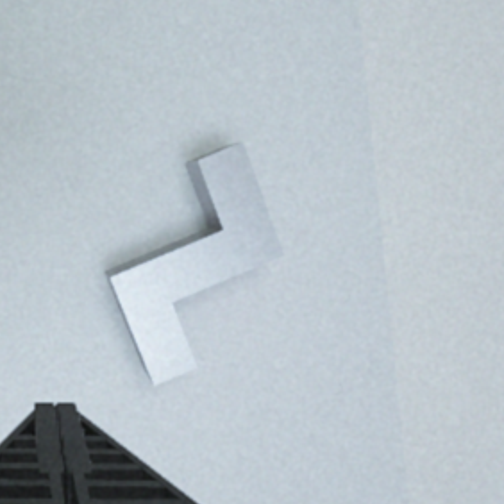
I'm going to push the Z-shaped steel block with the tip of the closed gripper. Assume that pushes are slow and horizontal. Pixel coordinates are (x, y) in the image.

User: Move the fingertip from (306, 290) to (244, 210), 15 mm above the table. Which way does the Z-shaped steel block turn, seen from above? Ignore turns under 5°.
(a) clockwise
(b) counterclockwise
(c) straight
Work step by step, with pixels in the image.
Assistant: In the image, it goes mostly up.
The center of mass is at (190, 263).
The push's line passes right of the center of mass.
Pushing up, right of the center of mass, turns it counterclockwise.
Answer: b
